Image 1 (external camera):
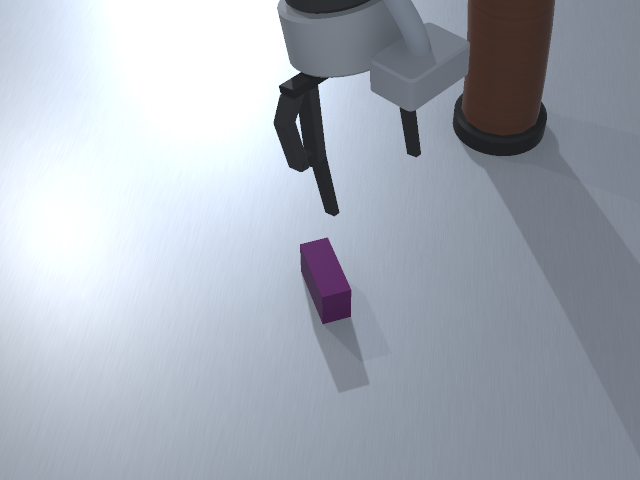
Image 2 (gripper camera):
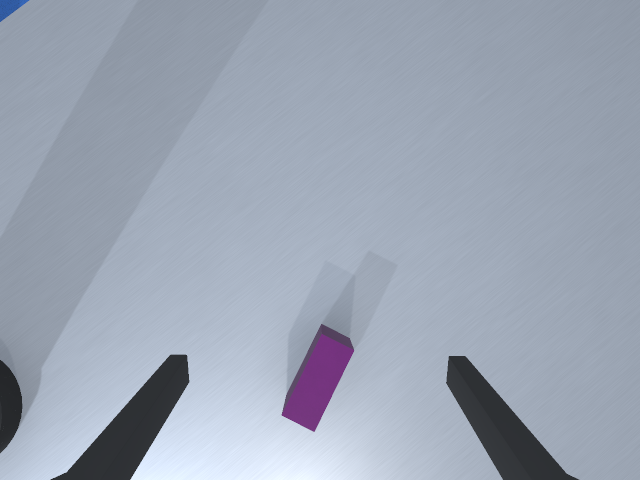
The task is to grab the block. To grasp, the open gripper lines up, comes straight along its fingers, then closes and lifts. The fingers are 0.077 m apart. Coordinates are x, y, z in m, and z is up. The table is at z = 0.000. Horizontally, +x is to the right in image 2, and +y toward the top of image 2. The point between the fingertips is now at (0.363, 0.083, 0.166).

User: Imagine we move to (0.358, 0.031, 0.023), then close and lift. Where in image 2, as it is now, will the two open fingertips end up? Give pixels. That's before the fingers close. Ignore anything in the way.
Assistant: (256, 378) and (365, 378)

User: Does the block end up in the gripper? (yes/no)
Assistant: yes

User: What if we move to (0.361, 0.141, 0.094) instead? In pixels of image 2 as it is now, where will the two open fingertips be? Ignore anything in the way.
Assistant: (238, 210) and (388, 211)

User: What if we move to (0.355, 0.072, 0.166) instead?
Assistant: (159, 407) and (420, 408)
